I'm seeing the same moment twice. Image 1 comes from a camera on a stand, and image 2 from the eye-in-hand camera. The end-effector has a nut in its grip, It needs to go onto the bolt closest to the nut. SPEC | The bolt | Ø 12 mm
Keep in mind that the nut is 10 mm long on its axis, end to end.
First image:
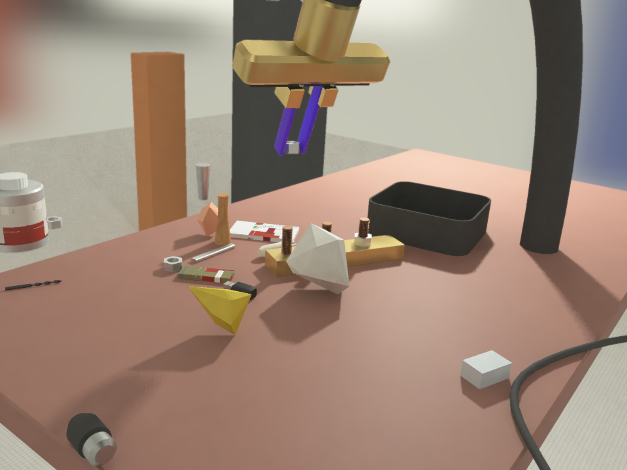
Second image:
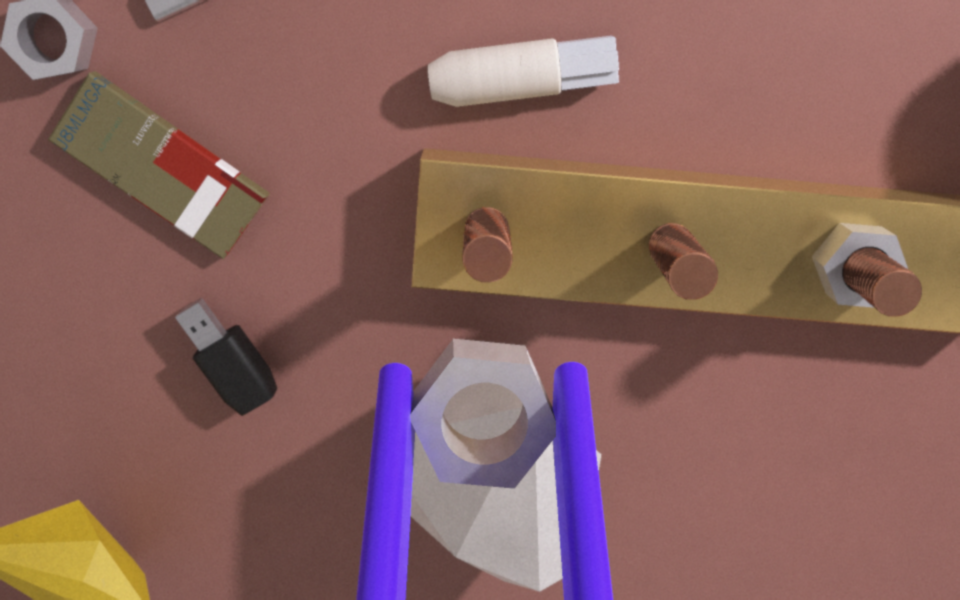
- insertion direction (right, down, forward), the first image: [-0.06, 0.93, 0.35]
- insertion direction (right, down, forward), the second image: [0.00, -0.30, 0.95]
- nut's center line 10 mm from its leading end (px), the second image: (484, 423)
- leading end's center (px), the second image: (482, 401)
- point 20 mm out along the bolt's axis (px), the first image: (288, 210)
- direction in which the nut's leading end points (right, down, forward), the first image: [-0.05, 0.96, 0.28]
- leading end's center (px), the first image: (289, 152)
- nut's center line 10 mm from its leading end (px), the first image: (290, 142)
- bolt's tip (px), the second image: (487, 259)
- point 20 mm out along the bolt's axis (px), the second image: (488, 283)
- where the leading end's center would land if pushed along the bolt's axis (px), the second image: (481, 259)
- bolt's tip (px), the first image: (287, 227)
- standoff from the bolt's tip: 0.0836 m
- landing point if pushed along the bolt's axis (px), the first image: (286, 227)
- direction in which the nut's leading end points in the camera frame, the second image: [-0.04, -0.23, 0.97]
